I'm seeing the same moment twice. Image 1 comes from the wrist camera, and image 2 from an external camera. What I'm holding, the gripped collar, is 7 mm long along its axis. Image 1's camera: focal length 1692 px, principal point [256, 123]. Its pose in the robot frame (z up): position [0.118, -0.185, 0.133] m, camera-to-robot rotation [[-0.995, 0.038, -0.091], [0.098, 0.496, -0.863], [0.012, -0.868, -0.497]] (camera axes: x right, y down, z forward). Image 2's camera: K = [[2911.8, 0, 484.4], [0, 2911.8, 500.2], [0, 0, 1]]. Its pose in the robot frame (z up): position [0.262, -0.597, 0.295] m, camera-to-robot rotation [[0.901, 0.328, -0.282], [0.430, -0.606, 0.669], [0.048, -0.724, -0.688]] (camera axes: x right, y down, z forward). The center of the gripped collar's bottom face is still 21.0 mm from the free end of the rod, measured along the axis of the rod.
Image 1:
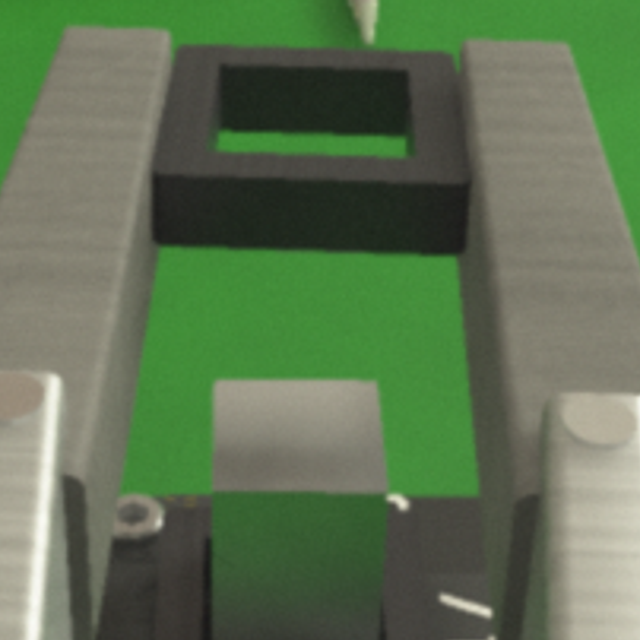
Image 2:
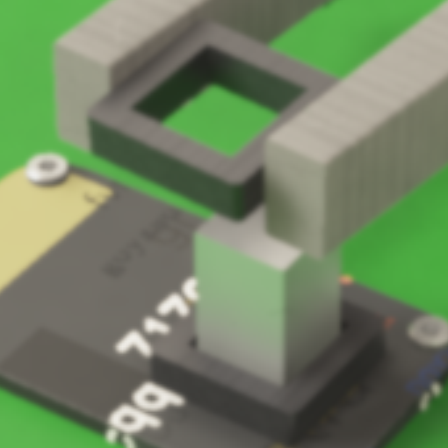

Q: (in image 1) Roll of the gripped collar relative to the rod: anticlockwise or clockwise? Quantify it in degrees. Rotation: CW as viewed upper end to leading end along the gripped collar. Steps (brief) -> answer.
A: Across its leading end, its midline runs from [164, 174] to [457, 183]
Matched to the rod, that would run from [164, 177] to [456, 179]
So it's rolled about 3° clockwise
=> 3 degrees clockwise
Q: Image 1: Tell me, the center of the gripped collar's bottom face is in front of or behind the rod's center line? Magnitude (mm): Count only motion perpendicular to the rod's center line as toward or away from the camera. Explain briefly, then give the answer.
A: Image 1: leading end at [310, 178], rod at [298, 433]
Image 2: leading end at [221, 139], rod at [268, 224]
Let g be the gap along the axis, d the offset away from image 1's camera, and s the offset to the right in image 1
s ≈ 0.4 mm
In image 1 it looks 22.6 mm out along the axis: 0.76 g + 0.64 d = 22.6
In image 2 it looks 11.6 mm out along the axis: 0.79 g - 0.49 d + 0.37 s = 11.6
Solving: g = 21.0 mm, d = 10.4 mm
=> 10.4 mm behind
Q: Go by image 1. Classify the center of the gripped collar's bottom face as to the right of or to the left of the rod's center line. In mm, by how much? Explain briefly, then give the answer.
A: Leading end at [310, 178], rod at [298, 433]
Gap along the axis ≈ 21.0 mm
Pushed straight on, it lands at [304, 364]
Its miss has a component of 4.2 px to the right
Scale that way ≈ 10.7 px/mm
Offset = 4.2 / 10.7 = 0.4 mm
=> 0.4 mm right
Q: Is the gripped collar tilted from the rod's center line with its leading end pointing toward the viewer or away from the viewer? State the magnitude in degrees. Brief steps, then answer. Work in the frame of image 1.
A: Leading end at [310, 178]
10 mm back along its center line: [313, 77]
If it were straight, that would be at [313, 80]
The difference has a component of 3.1 px away from the viewer
At about 5.44 px/mm, that's 3.1 / 5.44 = 0.6 mm
Its upper end leans asin(0.6 / 10) = 3° that way, so its leading end points toward the viewer
=> 3 degrees toward
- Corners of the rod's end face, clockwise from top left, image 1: [214, 380], [376, 381], [388, 492], [212, 491]
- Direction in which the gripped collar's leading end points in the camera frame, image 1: [-0.01, 0.89, 0.45]
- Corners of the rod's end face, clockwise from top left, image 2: [194, 232], [254, 179], [341, 215], [283, 270]
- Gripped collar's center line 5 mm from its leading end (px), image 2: [219, 110]
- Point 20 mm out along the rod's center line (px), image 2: [268, 111]
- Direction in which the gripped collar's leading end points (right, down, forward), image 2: [-0.02, 0.69, 0.72]
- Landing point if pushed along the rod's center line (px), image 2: [223, 258]
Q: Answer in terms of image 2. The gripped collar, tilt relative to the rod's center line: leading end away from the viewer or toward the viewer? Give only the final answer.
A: Away
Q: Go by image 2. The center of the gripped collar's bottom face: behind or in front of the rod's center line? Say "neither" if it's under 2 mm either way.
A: In front
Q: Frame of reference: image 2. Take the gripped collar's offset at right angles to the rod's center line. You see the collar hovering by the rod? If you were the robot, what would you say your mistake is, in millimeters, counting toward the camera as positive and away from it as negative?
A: +7.8 mm
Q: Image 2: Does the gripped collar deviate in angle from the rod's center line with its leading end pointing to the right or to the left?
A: Right
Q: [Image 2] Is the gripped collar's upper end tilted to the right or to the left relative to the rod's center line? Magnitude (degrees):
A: 2 degrees left
